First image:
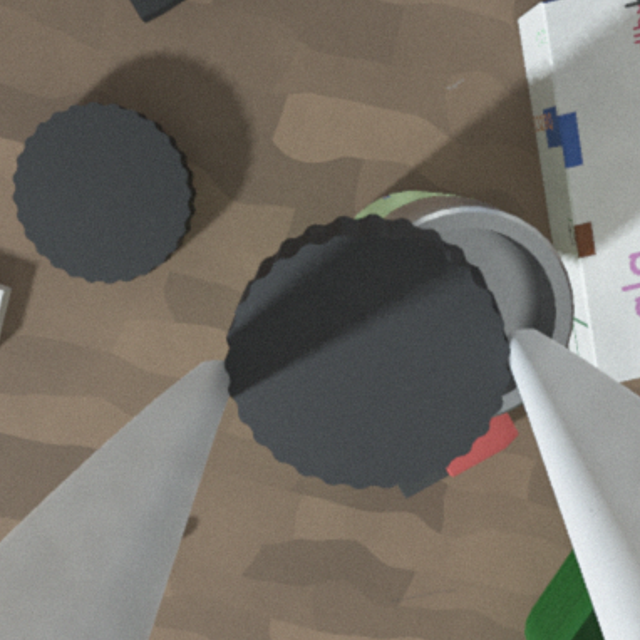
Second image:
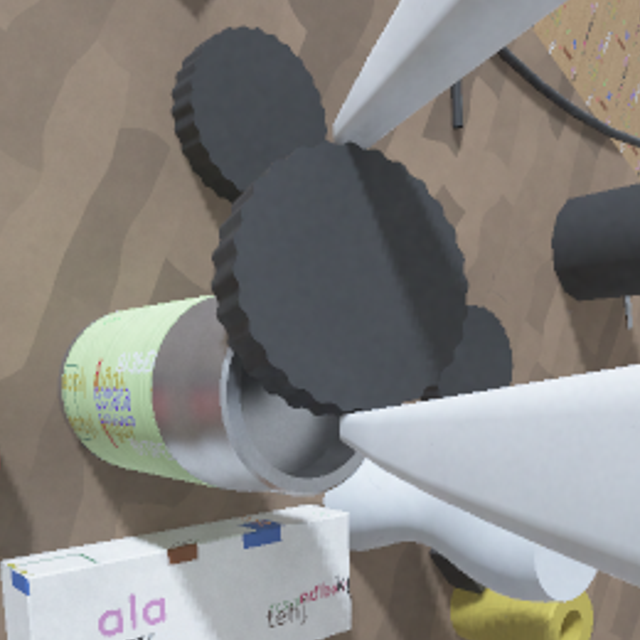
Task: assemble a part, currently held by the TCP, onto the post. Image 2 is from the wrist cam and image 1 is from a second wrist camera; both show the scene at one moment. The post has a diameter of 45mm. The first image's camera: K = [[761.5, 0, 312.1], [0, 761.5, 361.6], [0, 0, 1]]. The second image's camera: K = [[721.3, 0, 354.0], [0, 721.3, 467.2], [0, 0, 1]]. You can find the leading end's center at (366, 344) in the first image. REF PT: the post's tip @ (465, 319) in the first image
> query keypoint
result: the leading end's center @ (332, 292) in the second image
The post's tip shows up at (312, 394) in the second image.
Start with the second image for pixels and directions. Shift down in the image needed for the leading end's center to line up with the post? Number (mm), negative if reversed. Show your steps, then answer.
Leading end at (332, 292), post at (312, 394)
Gap along the axis ≈ 6.5 mm
Pushed straight on, it lands at (313, 295)
Its miss has a component of 98.7 px up in the image
Scale that way ≈ 4.71 px/mm
Offset = 98.7 / 4.71 = 21.0 mm
Answer: 21.0
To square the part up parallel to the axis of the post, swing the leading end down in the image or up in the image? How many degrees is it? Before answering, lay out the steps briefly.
Leading end at (332, 292)
10 mm back along its center line: (356, 280)
If it were straight, that would be at (364, 287)
The difference has a component of 7.0 px up in the image
At about 5.25 px/mm, that's 7.0 / 5.25 = 1.3 mm
Its back end leans asin(1.3 / 10) = 7° that way, so its leading end points down in the image
Answer: Up, 7°
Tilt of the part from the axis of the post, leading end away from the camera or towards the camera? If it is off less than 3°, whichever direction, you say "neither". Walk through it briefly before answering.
Leading end at (332, 292)
10 mm back along its center line: (356, 280)
If it were straight, that would be at (364, 287)
The difference has a component of 7.2 px towards the camera
At about 3.8 px/mm, that's 7.2 / 3.8 = 1.9 mm
Its back end leans asin(1.9 / 10) = 11° that way, so its leading end points away from the camera
Answer: Away
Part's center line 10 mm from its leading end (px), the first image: (365, 366)
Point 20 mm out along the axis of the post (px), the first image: (488, 339)
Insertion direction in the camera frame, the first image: [-0.01, -0.24, 0.97]
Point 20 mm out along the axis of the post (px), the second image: (375, 395)
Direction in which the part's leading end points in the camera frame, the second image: [-0.49, 0.02, 0.87]
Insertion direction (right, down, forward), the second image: [-0.66, -0.09, 0.75]
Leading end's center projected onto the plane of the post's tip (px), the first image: (363, 337)
